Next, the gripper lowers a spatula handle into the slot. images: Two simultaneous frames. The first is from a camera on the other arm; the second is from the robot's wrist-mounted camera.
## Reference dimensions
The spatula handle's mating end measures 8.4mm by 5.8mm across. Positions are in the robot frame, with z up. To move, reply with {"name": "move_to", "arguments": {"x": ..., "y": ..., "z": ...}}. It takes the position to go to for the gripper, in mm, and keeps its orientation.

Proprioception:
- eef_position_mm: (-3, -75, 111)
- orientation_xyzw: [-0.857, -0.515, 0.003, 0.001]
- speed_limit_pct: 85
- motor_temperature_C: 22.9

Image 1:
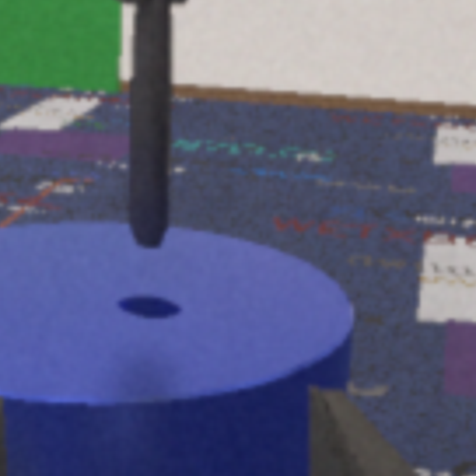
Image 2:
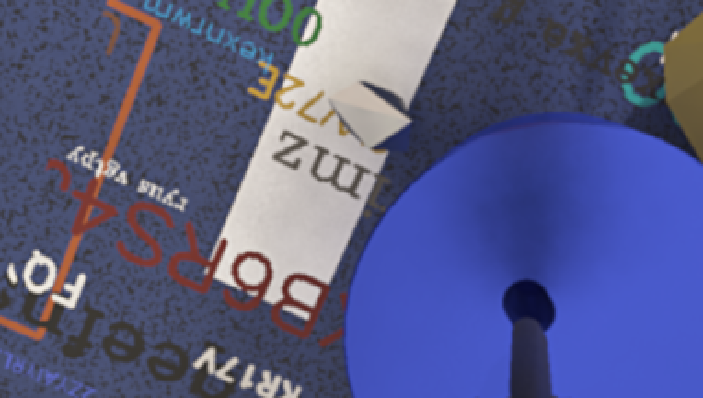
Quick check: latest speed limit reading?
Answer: 85%
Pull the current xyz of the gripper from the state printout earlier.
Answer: (-3, -75, 111)
